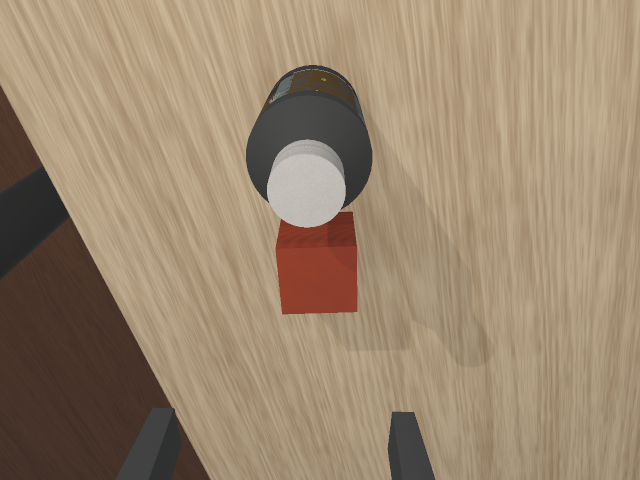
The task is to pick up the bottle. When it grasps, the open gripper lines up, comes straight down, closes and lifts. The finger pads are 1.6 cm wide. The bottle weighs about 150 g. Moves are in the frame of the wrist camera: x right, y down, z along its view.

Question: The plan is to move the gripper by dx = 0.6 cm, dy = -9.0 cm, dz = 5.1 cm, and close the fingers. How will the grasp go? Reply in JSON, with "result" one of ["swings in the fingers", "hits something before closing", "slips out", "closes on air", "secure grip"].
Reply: {"result": "secure grip"}

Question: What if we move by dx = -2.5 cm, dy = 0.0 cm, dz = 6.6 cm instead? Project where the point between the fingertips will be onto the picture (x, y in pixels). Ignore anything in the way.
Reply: (239, 368)

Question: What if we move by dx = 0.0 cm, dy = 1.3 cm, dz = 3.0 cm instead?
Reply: (290, 431)
